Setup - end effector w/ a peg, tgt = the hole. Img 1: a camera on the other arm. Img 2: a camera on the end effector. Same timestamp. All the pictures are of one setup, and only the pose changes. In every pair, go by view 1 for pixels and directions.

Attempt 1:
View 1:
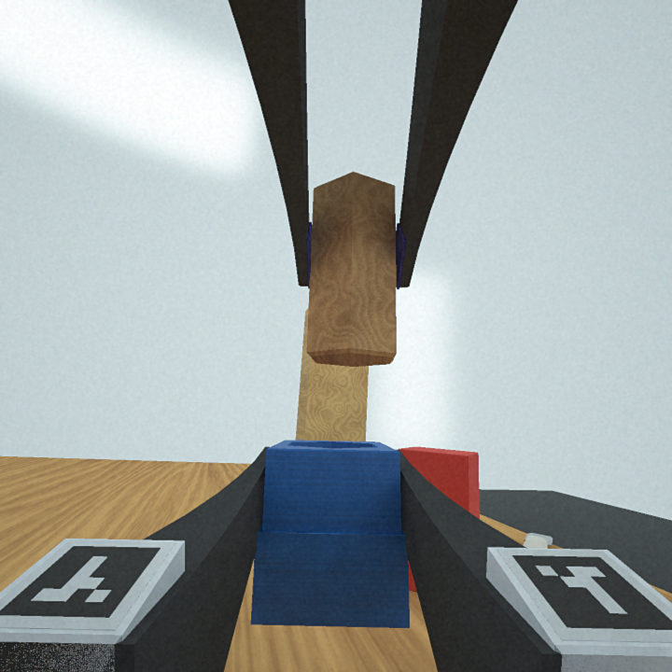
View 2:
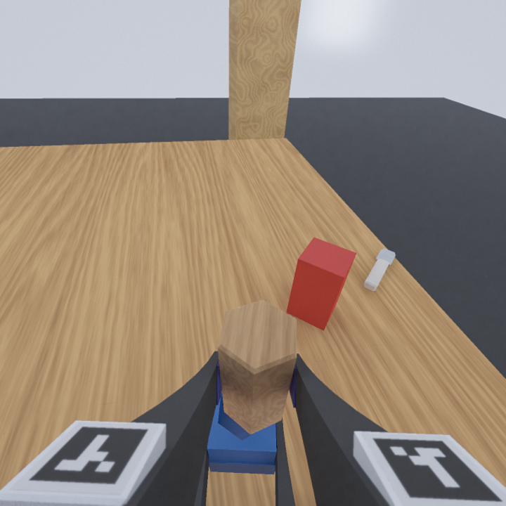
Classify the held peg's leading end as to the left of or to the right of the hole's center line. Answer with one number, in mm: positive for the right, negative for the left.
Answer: 6.4
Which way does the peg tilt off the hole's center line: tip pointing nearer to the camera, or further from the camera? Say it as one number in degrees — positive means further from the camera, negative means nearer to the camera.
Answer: 0
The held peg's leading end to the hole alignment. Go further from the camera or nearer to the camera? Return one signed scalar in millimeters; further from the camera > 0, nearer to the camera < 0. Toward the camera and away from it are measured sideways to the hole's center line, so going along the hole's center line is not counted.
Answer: 5.9
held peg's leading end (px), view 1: [351, 360]
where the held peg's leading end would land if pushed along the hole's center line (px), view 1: [351, 446]

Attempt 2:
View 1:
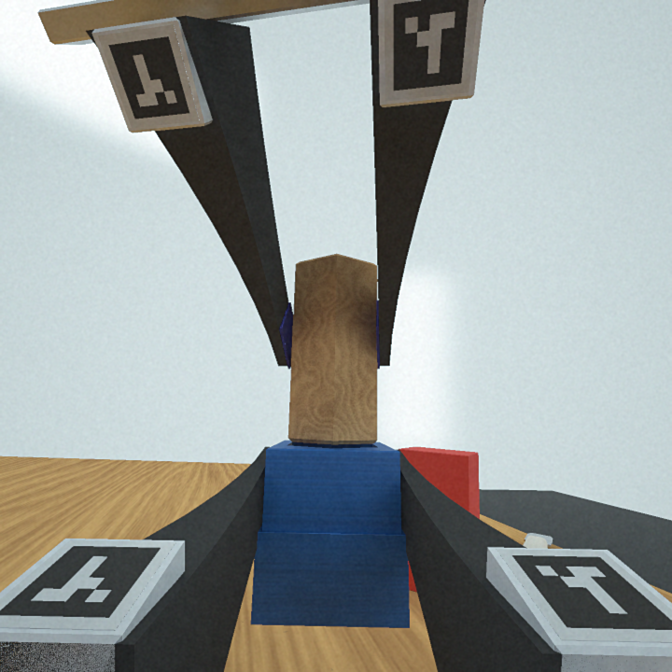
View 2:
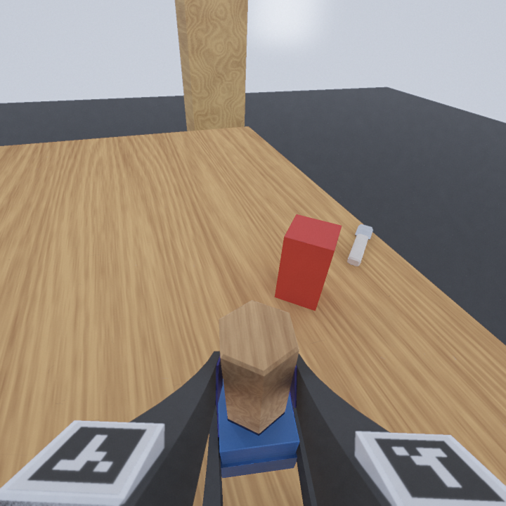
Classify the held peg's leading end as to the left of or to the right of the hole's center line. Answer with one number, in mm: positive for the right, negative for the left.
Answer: 0.0
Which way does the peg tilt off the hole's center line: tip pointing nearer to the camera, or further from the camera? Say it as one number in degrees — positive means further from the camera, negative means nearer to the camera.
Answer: 0
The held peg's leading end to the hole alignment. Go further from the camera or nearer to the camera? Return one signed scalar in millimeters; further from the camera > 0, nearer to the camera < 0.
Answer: 0.0
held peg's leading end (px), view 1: [332, 441]
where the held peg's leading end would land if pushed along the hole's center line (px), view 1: [332, 444]
